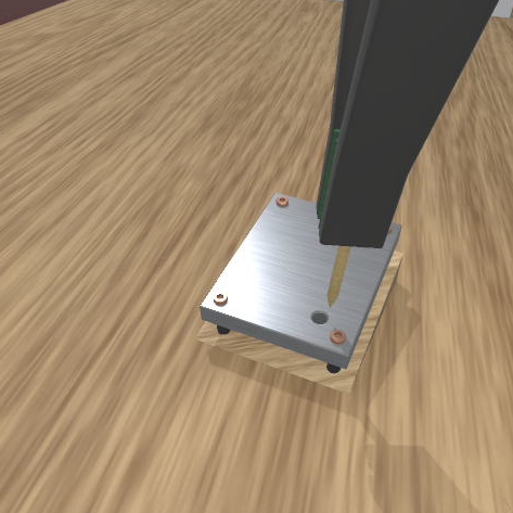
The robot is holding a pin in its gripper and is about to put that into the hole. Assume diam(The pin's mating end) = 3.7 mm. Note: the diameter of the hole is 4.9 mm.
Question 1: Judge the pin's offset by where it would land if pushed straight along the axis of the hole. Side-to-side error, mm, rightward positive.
3.0 mm
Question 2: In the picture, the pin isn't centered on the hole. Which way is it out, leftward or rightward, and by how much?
Rightward, 3.0 mm
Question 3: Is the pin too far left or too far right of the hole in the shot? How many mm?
Right, 3.0 mm
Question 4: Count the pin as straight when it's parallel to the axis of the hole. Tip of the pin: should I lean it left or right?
Right.
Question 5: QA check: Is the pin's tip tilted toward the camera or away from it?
The tip is tilted 4° toward the camera.
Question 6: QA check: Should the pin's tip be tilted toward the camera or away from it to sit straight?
The tip should be tilted 4° away from the camera.
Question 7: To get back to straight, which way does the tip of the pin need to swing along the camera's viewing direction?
Away from the camera
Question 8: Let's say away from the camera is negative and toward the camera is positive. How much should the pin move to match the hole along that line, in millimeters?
+0.8 mm
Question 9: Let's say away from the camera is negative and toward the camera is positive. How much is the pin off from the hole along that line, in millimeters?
-0.8 mm
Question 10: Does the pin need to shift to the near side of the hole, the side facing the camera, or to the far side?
near
